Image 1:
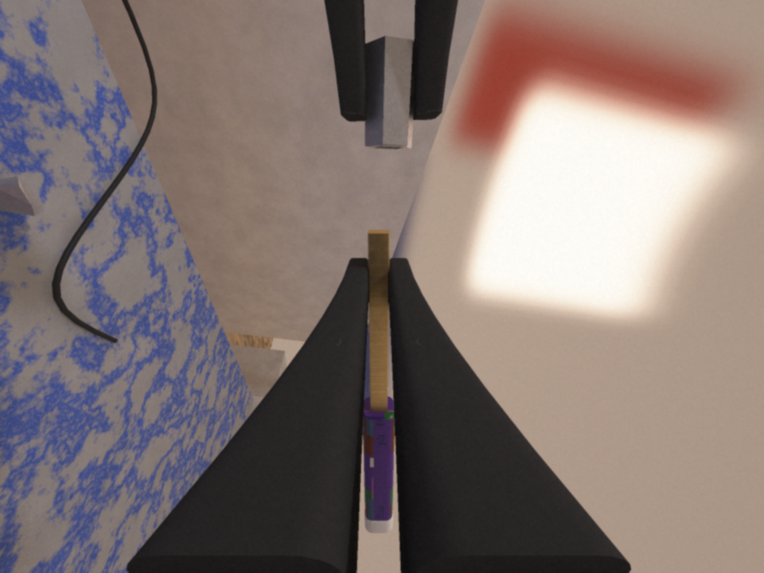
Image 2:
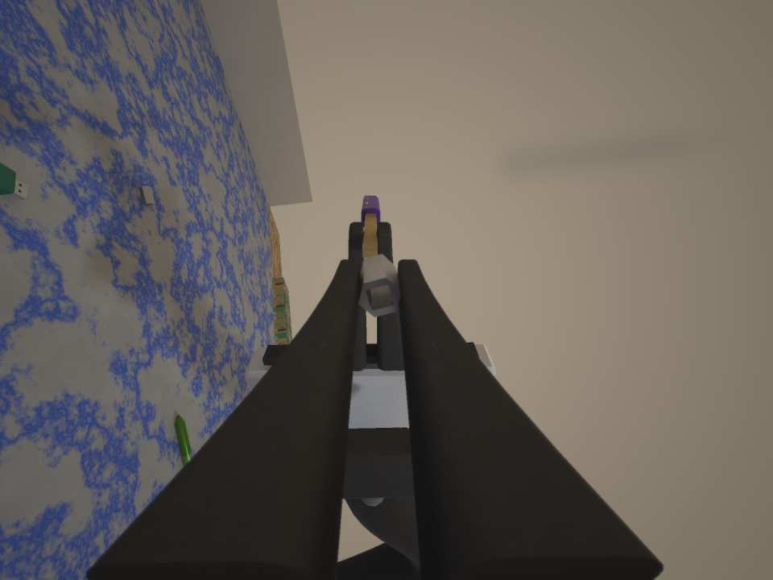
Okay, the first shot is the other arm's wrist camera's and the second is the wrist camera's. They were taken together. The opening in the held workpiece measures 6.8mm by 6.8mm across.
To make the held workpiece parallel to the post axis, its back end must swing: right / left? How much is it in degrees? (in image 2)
1 degree left

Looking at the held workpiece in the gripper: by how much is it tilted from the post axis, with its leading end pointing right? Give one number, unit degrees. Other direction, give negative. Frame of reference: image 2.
-1

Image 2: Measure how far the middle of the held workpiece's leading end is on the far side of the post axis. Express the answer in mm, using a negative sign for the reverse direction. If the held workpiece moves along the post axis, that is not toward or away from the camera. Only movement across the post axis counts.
0.3

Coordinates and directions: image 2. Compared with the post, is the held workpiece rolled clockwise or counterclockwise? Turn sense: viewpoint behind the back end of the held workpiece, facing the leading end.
counterclockwise

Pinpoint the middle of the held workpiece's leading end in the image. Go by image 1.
(388, 147)

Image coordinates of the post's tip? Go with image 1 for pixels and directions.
(378, 231)

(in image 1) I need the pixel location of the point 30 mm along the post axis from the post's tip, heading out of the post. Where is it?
(378, 115)

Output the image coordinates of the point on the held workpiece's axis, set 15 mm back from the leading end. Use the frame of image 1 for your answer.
(390, 81)

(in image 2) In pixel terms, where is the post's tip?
(370, 250)

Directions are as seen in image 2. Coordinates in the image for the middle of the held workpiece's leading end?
(377, 270)

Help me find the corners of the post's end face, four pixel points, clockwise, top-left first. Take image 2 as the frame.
(362, 243), (377, 243), (377, 257), (362, 257)

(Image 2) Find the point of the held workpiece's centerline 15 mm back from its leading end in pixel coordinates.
(378, 288)

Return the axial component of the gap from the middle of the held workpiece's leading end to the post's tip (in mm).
22.4

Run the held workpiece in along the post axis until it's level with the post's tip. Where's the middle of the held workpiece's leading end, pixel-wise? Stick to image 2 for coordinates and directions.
(376, 251)

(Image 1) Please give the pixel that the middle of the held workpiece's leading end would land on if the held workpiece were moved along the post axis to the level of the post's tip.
(387, 231)

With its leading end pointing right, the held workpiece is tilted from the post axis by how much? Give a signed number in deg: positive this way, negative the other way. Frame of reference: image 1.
-1
